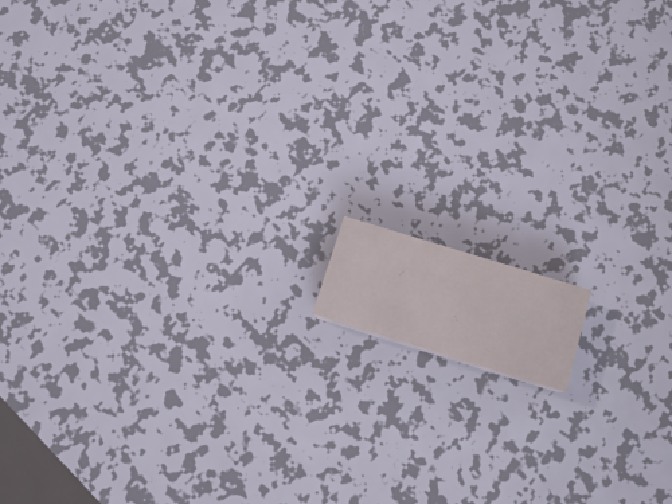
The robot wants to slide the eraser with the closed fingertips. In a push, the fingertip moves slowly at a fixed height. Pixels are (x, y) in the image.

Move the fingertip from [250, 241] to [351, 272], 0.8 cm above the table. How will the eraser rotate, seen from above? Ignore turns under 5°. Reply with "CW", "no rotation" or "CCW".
no rotation
